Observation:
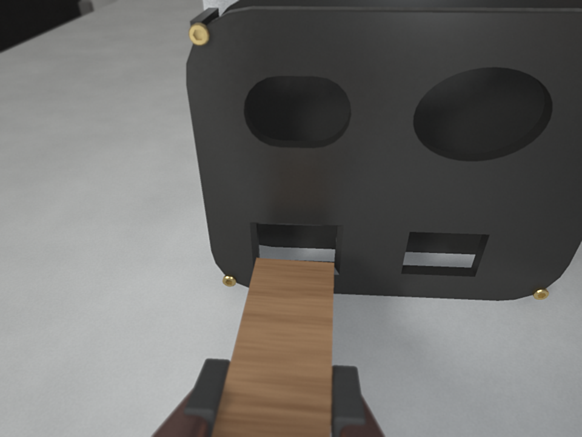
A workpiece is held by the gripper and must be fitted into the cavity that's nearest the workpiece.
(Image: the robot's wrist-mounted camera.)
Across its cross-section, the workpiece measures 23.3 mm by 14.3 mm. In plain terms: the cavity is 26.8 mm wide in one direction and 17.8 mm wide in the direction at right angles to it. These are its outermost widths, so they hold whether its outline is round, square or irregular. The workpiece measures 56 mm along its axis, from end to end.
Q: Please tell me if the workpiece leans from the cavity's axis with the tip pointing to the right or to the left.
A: right
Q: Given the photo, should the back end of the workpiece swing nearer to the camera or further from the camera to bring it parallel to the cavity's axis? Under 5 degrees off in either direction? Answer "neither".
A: neither
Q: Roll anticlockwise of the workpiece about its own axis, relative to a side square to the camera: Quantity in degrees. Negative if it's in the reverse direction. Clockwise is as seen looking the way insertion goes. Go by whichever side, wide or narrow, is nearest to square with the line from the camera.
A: 5
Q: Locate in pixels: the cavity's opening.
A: (296, 249)
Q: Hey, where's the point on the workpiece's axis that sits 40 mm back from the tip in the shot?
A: (279, 395)
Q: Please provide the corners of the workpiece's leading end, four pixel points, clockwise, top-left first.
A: (259, 258), (331, 262), (329, 292), (261, 287)
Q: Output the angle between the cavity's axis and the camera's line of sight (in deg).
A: 40 degrees
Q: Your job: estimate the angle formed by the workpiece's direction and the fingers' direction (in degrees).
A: 20 degrees
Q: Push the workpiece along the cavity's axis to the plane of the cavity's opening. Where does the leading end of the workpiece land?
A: (297, 248)
